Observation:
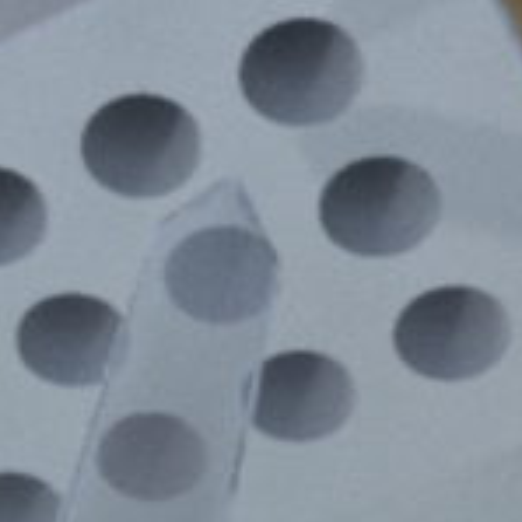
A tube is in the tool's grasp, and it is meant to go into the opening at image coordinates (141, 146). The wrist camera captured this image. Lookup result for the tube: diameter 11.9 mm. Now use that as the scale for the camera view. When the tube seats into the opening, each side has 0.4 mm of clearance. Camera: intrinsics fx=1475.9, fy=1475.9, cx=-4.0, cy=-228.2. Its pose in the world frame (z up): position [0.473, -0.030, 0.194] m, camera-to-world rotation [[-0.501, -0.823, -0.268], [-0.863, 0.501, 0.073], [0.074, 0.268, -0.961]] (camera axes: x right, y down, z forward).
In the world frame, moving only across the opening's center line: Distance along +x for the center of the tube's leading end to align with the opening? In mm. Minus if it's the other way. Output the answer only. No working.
2.0
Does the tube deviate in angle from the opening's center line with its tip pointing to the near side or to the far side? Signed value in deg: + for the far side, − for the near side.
0
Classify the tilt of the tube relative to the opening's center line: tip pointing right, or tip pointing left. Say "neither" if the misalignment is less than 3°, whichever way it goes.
right
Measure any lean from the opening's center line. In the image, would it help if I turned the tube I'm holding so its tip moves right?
No
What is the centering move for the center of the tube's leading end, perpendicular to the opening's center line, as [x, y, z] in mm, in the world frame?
[2.0, 8.0, -1.1]
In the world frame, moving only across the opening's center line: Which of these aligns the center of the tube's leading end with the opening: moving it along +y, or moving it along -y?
+y
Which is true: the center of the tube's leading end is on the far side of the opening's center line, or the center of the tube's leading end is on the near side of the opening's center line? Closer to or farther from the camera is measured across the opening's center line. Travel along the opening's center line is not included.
near side
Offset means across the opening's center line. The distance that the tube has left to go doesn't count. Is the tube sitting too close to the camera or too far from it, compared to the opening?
Too close
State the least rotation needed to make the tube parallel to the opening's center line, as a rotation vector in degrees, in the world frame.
[14, -5, 1]
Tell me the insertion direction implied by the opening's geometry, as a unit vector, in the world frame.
[0.00, -0.14, -0.99]
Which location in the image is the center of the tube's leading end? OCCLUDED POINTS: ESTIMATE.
(231, 189)
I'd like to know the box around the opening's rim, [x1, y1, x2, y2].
[80, 93, 202, 198]
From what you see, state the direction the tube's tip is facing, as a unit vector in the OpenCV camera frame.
[0.30, -0.36, 0.88]
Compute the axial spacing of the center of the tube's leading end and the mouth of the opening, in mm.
10.4 mm
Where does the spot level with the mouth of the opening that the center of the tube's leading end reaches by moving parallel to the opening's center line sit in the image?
(220, 129)
